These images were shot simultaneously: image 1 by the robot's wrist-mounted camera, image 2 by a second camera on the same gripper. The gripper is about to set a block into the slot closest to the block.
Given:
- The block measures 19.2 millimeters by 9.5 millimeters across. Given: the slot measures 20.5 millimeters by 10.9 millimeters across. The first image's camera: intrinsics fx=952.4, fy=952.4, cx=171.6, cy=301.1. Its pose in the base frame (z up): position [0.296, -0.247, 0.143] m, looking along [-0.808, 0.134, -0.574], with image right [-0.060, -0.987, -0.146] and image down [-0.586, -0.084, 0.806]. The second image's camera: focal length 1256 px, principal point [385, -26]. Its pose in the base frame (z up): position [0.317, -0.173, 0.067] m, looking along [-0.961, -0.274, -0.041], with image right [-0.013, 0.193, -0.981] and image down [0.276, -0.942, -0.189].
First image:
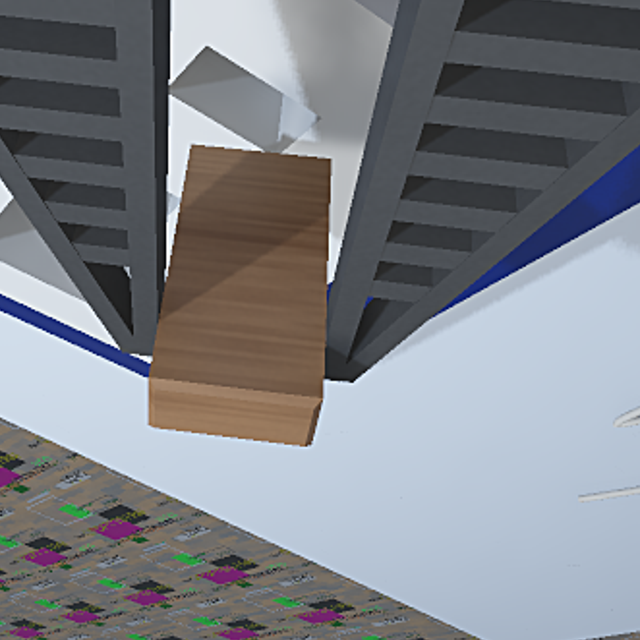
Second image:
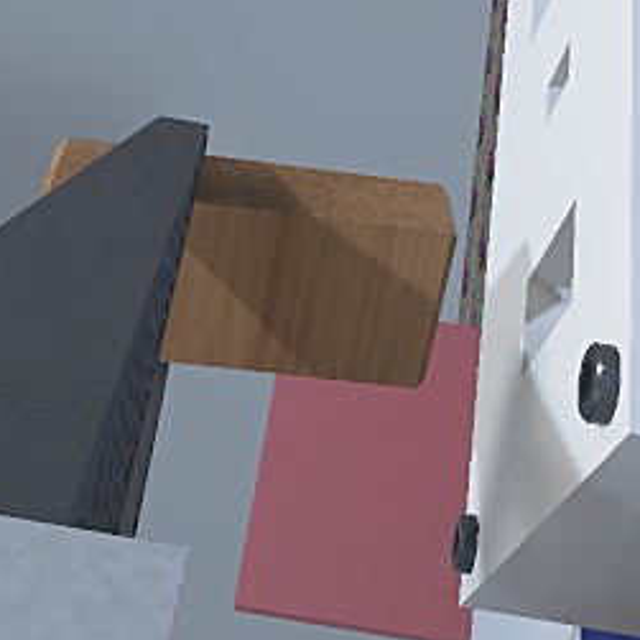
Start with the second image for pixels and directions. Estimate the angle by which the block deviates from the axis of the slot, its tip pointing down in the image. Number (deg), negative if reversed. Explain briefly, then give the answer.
Tip at [437, 286]
20 mm back along its center line: [250, 264]
If it were straight, that would be at [252, 253]
The difference has a component of 11.9 px down in the image
At about 9.8 px/mm, that's 11.9 / 9.8 = 1.2 mm
Its rear end leans asin(1.2 / 20) = 3° that way, so its tip points up in the image
=> -3
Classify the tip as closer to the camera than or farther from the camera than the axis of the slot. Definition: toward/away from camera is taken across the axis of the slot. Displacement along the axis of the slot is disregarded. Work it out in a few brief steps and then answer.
The second image: tip at [437, 286], slot at [547, 290]
The first image: tip at [258, 173], slot at [243, 104]
Let g be the gap along the axis, d the offset away from the second image's camera, and s the offset downward in the second image
s ≈ 1.6 mm
In the second image it looks 11.5 mm out along the axis: 0.98 g + 0.21 d = 11.5
In the first image it looks 3.5 mm across the axis (right is positive): 0.58 d + 0.82 s = 3.5
Solving: g = 10.9 mm, d = 3.8 mm
=> Farther
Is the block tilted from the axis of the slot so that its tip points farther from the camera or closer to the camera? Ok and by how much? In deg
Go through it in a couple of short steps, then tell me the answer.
If it were straight, the block would be seen about 83° from end-on
It's seen about 79° from end-on
Its rear end leans 83 - 79 = 4° closer to the camera, so its tip points farther from the camera
=> 4° farther
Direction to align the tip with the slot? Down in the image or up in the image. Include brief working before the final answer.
Tip at [437, 286], slot at [547, 290]
Gap along the axis ≈ 11.0 mm
Pushed straight in, it lands at [538, 305]
Its miss has a component of 15.9 px down in the image
Scale that way ≈ 9.75 px/mm
Offset = 15.9 / 9.75 = 1.6 mm
=> Up
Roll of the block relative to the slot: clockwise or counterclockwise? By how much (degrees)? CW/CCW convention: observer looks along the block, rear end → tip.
32° counterclockwise
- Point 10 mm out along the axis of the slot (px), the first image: [235, 153]
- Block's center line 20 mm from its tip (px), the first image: [246, 278]
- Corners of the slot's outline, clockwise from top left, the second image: [575, 199], [572, 301], [521, 375], [527, 281]
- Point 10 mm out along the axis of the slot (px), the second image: [453, 273]
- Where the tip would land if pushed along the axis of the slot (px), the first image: [265, 118]
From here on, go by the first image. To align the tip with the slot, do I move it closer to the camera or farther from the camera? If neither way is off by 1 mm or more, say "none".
Closer
